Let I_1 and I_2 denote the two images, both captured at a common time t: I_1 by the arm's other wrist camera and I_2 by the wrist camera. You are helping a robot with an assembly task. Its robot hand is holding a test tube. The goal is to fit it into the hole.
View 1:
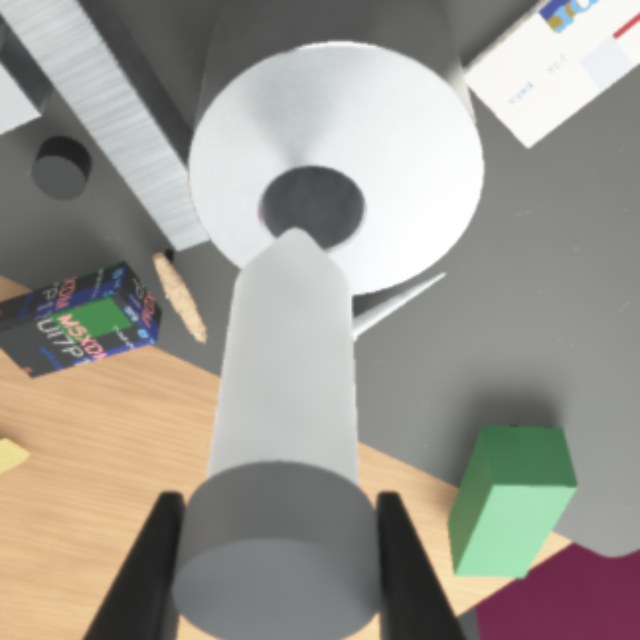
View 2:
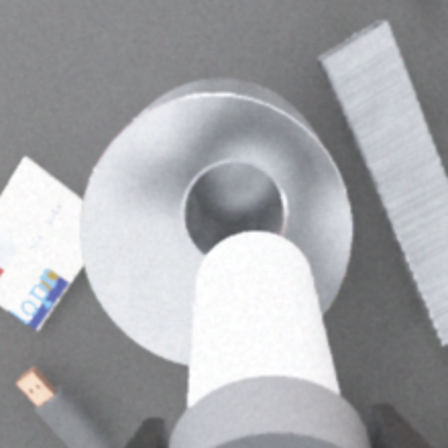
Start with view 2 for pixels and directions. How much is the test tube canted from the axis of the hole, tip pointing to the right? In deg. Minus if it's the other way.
-1.5
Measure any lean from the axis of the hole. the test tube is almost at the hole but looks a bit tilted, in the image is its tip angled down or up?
its tip is angled up.
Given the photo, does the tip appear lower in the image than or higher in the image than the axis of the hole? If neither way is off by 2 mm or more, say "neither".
lower
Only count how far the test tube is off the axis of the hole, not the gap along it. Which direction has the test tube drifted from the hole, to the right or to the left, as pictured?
It has drifted to the right.
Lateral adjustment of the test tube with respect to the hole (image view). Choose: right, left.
Left
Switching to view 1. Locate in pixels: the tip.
(295, 239)
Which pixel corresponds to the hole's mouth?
(312, 212)
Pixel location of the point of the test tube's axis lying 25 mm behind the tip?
(292, 302)
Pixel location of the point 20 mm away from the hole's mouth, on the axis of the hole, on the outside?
(312, 263)
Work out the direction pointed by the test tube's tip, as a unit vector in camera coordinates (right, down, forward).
[0.01, -0.69, 0.72]
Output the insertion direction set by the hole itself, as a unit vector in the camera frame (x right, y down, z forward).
[0.00, -0.77, 0.63]
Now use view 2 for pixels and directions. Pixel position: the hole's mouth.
(233, 216)
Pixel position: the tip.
(250, 248)
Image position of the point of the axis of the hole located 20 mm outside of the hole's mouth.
(233, 235)
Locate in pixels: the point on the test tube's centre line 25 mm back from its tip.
(254, 291)
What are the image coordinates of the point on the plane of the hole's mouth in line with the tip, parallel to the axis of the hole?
(250, 231)
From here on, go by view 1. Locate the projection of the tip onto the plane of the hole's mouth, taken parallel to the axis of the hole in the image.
(296, 198)
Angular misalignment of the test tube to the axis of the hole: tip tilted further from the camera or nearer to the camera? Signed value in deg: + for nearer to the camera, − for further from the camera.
-6.7
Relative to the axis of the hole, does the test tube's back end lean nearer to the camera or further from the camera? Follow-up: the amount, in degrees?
nearer, 6.7°
